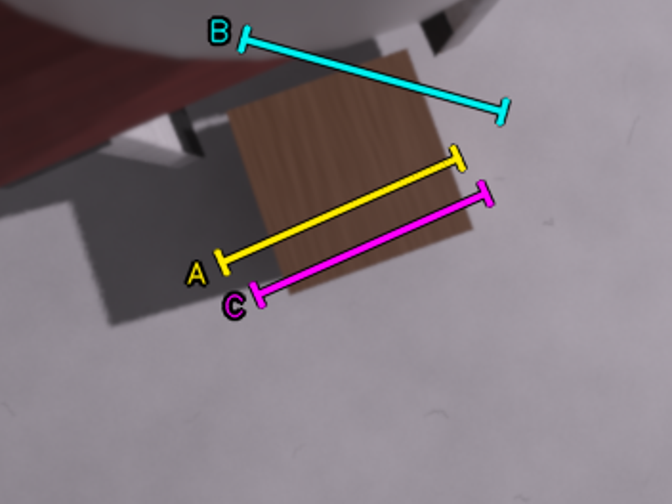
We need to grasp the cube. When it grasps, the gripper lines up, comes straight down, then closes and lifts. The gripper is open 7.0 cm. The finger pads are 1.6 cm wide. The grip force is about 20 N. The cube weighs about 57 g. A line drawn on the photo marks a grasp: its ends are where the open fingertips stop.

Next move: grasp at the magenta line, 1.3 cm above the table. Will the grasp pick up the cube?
Yes.
